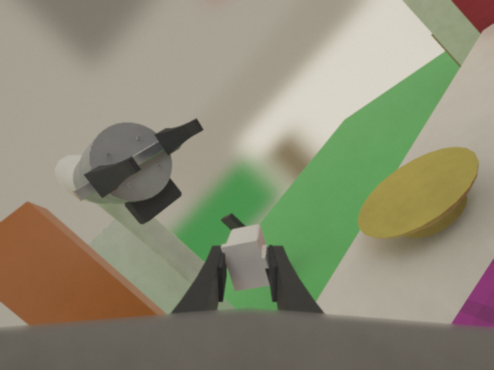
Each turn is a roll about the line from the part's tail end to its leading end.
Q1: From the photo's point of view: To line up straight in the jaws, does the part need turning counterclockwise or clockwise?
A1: Clockwise

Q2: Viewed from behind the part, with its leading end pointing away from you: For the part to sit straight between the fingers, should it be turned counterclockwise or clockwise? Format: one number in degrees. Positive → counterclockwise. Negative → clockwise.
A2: -15.3

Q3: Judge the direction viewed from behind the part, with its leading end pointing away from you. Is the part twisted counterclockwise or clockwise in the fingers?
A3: Counterclockwise

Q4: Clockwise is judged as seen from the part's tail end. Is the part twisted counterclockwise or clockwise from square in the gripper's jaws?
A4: Counterclockwise
